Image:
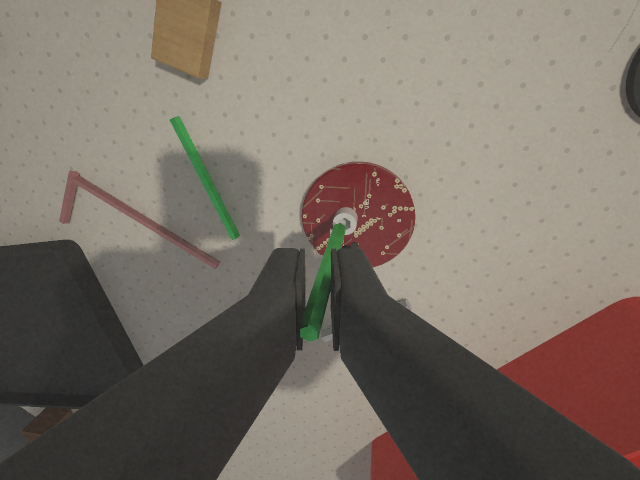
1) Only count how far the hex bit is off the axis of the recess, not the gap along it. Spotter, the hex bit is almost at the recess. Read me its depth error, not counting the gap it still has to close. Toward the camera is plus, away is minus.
+1.9 mm

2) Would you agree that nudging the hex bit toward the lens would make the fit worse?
Yes

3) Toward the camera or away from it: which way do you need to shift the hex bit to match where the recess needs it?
Away

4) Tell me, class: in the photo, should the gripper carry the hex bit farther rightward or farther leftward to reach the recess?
It should carry it farther rightward.
